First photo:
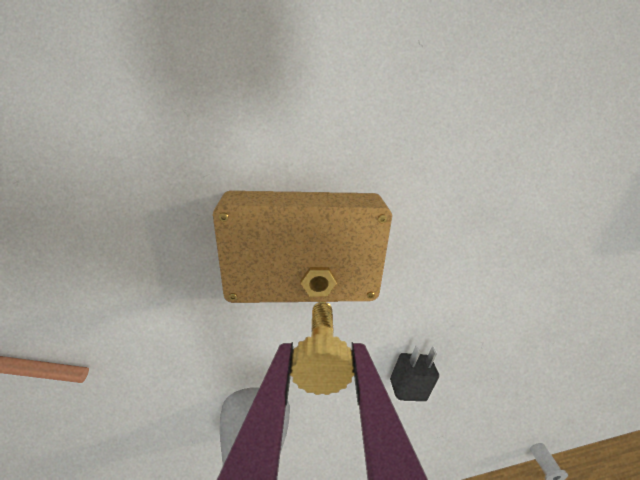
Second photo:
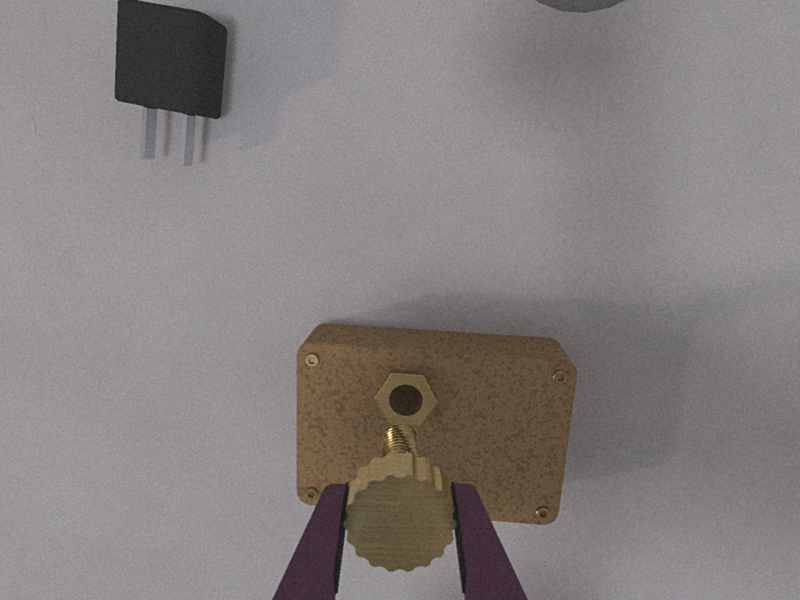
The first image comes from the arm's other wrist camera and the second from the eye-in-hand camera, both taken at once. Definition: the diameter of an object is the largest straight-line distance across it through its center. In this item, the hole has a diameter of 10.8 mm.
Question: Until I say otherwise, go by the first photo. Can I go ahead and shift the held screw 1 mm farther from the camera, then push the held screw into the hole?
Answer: No. Swing the held screw's tail end 4 degrees right, pivoting on its tip. Then make that move, and push it straight in.
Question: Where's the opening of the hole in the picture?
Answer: (318, 284)
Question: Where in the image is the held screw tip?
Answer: (322, 309)
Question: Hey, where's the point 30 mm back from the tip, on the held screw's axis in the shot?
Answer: (322, 359)
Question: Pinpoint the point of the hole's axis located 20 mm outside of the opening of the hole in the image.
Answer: (321, 308)
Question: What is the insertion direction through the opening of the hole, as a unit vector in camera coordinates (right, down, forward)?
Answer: [-0.07, -0.47, 0.88]
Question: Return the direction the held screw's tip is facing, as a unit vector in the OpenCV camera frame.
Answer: [0.00, -0.47, 0.88]
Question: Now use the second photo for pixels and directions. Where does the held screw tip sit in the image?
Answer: (400, 438)
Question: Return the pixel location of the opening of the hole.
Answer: (405, 400)
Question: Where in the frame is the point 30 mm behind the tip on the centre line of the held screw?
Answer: (400, 504)
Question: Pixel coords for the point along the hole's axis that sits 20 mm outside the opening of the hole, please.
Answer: (401, 430)
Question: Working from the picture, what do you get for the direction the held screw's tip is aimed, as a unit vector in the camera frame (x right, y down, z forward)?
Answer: [0.00, -0.25, 0.97]
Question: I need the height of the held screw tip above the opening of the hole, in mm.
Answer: 22 mm
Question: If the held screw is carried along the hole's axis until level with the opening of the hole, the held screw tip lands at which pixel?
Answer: (405, 404)
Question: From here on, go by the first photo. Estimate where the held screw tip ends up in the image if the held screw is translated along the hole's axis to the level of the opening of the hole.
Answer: (319, 281)
